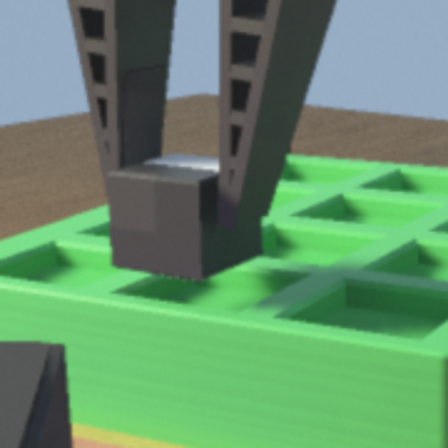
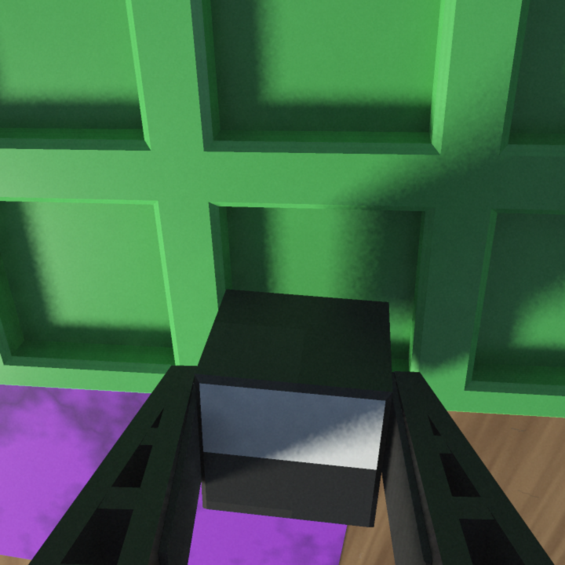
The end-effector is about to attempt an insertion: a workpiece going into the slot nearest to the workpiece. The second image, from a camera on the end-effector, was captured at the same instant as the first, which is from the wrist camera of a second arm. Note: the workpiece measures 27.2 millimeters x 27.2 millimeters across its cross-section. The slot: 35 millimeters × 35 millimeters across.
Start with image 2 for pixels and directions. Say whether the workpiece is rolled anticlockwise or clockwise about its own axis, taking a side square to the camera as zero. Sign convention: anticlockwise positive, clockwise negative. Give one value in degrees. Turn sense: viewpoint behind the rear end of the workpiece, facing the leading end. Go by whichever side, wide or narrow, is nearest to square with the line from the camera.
5
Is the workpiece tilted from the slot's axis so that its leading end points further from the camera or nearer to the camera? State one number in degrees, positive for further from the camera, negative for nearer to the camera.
0
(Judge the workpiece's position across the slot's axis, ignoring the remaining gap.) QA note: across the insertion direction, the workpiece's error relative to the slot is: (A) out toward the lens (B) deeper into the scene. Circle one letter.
B
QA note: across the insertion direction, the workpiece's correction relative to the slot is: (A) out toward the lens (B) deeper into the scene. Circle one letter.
A
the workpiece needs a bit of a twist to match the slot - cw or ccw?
ccw
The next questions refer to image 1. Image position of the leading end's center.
(188, 263)
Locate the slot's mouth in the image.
(212, 283)
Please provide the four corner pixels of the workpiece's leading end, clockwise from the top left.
(116, 268), (177, 245), (258, 257), (200, 282)
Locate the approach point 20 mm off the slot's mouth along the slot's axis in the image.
(210, 206)
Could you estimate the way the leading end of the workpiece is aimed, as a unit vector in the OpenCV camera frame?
[0.02, 0.98, 0.19]
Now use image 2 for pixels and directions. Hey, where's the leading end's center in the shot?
(304, 357)
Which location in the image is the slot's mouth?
(319, 300)
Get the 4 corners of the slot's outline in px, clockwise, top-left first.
(216, 209), (426, 214), (410, 382), (230, 372)
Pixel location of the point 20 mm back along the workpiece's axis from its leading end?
(292, 437)
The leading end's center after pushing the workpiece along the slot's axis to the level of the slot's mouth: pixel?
(307, 335)
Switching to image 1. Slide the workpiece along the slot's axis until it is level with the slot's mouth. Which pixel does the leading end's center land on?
(189, 289)
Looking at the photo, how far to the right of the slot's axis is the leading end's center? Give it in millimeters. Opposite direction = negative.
-6.1
